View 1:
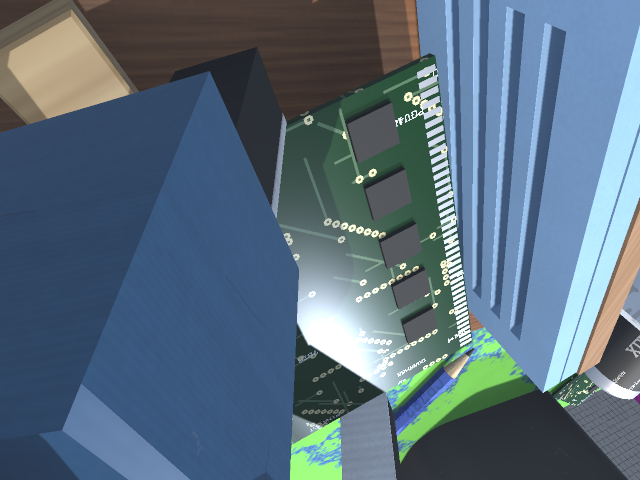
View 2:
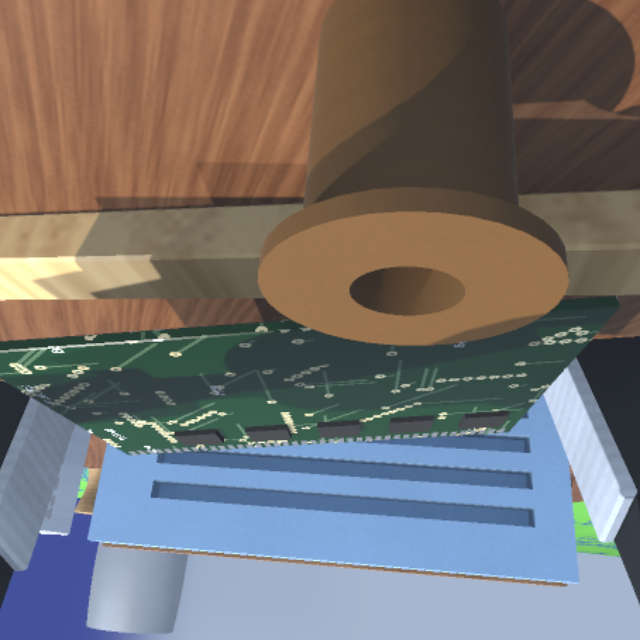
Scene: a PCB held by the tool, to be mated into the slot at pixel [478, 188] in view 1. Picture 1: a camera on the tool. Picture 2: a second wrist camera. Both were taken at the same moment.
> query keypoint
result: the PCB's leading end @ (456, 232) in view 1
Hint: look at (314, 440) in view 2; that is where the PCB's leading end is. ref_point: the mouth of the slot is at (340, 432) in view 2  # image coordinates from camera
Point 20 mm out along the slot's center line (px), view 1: (402, 228)
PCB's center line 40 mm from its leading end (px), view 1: (299, 316)
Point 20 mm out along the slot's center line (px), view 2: (337, 411)
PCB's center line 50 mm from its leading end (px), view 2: (290, 364)
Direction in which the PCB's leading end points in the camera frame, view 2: [0.09, 0.41, 0.91]
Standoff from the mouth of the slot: 9 mm
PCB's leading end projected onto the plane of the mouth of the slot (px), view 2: (317, 448)
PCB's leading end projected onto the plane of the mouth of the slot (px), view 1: (489, 214)

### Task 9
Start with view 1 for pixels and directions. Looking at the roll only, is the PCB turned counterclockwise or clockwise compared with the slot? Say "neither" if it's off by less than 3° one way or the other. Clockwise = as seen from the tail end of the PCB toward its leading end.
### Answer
Counterclockwise

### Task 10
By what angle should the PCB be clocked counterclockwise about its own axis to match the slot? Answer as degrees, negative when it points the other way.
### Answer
-7

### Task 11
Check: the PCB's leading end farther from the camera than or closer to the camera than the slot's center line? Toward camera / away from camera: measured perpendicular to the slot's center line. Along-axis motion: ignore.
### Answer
Farther

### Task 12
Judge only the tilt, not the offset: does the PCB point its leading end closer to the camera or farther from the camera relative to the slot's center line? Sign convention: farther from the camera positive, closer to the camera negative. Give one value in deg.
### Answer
-1

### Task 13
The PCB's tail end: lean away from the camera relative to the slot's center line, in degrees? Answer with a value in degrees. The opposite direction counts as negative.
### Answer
1

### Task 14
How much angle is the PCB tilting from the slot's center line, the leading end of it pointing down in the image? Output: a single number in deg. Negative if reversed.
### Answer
1

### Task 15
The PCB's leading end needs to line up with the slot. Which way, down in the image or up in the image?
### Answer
Up

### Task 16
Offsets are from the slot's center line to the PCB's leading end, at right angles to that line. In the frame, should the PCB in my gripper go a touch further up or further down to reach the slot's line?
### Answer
up

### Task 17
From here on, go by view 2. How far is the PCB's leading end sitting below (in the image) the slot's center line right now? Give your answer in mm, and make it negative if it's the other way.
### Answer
4
